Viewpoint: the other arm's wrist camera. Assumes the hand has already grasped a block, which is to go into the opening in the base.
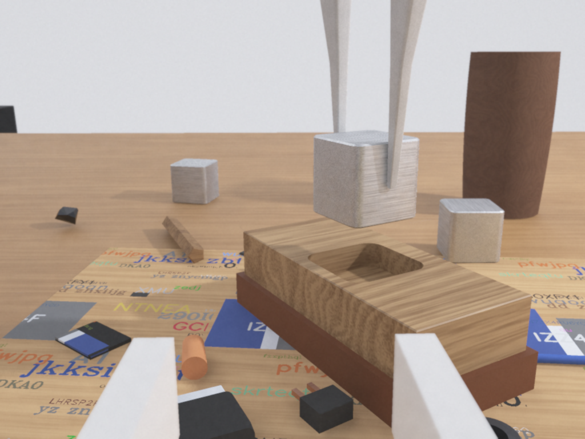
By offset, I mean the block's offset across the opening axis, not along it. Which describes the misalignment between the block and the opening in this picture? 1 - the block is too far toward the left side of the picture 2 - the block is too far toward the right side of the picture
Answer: 1
